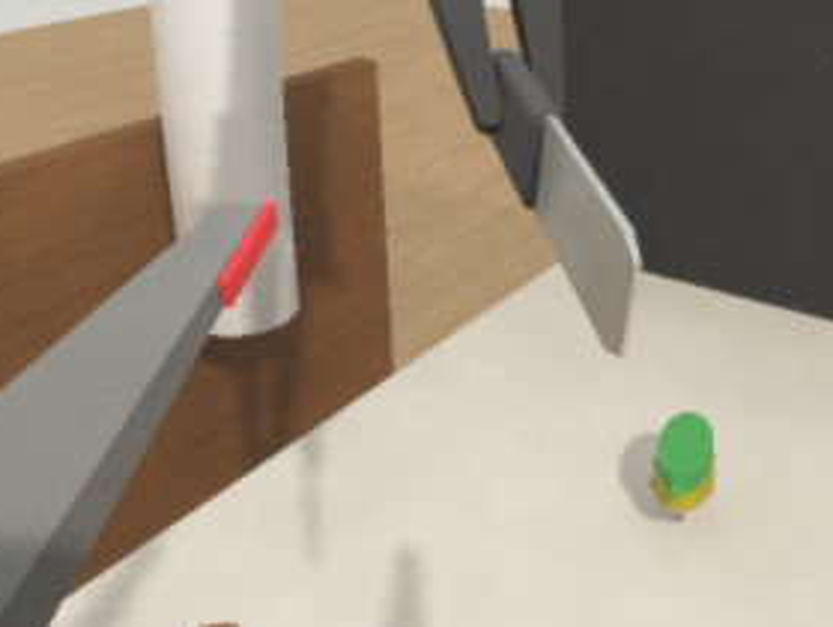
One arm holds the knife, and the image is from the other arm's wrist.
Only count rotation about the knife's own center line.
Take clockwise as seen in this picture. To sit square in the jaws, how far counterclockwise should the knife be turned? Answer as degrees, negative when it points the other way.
+6.0
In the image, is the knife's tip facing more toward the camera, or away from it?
Toward
